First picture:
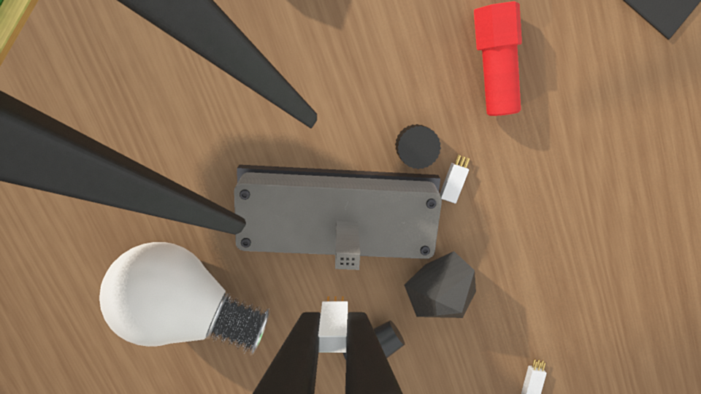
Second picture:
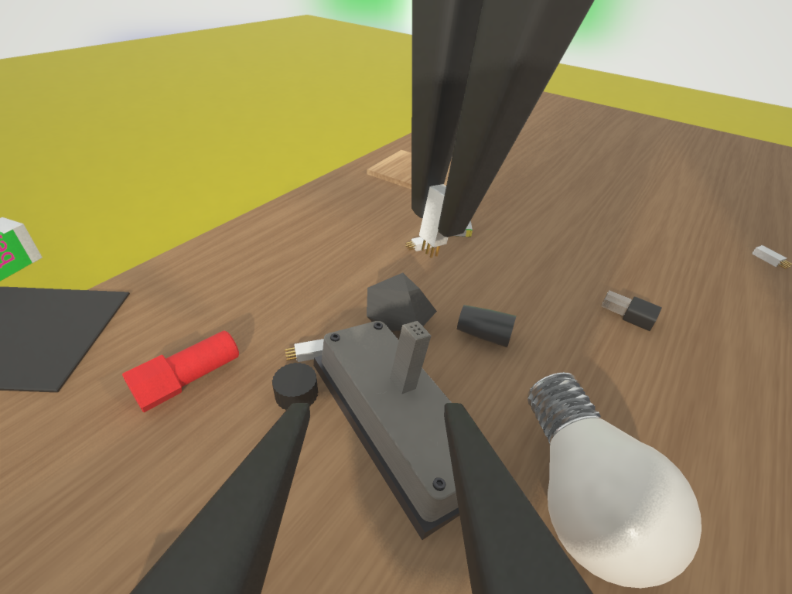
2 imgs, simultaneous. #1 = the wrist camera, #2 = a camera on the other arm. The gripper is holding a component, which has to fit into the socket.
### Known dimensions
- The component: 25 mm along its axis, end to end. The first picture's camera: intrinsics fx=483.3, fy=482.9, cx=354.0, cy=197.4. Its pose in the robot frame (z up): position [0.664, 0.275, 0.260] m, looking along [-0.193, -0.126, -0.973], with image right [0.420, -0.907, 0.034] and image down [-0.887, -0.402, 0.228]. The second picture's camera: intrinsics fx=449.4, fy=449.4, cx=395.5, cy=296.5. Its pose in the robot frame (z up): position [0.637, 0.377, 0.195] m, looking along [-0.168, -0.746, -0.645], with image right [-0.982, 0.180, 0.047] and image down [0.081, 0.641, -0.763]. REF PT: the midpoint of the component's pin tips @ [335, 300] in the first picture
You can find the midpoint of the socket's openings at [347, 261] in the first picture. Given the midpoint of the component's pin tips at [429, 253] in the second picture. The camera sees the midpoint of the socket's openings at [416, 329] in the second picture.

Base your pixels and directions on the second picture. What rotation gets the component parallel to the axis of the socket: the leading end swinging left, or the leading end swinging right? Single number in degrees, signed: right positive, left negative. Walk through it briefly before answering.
Leading end at [429, 253]
20 mm back along its center line: [441, 204]
If it were straight, that would be at [441, 203]
The difference has a component of 0.3 px left
At about 2.9 px/mm, that's 0.3 / 2.9 = 0.1 mm
Its rear end leans asin(0.1 / 20) = 0° that way
Answer: 0
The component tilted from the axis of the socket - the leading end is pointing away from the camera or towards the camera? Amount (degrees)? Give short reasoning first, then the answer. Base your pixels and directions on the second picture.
Leading end at [429, 253]
20 mm back along its center line: [441, 204]
If it were straight, that would be at [441, 203]
The difference has a component of 0.9 px towards the camera
At about 1.13 px/mm, that's 0.9 / 1.13 = 0.8 mm
Its rear end leans asin(0.8 / 20) = 2° that way, so its leading end points away from the camera
Answer: away, 2 deg
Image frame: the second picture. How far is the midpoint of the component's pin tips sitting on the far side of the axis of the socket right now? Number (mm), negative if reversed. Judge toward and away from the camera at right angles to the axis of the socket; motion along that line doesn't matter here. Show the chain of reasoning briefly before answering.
The second picture: leading end at [429, 253], socket at [416, 329]
The first picture: leading end at [335, 300], socket at [347, 261]
Let g be the gap along the axis, d the offset away from the second picture's camera, and s the offset to the right in the second picture
s ≈ -2.8 mm
In the second picture it looks 28.7 mm out along the axis: 0.78 g + 0.62 d + 0.01 s = 28.7
In the first picture it looks -4.6 mm across the axis (right is positive): 0.67 d - 0.74 s = -4.6
Solving: g = 44.7 mm, d = -10.0 mm
Answer: -10.0
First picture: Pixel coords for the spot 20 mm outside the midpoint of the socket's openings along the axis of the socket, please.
[348, 285]
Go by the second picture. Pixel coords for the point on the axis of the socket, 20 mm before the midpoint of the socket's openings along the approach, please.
[426, 293]
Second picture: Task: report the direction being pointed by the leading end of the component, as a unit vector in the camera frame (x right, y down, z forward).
[-0.16, 0.78, 0.61]
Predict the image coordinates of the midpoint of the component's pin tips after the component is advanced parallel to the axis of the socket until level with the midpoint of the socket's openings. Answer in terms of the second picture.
[407, 342]
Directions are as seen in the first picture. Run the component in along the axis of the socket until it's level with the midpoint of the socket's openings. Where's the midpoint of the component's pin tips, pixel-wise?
[336, 243]
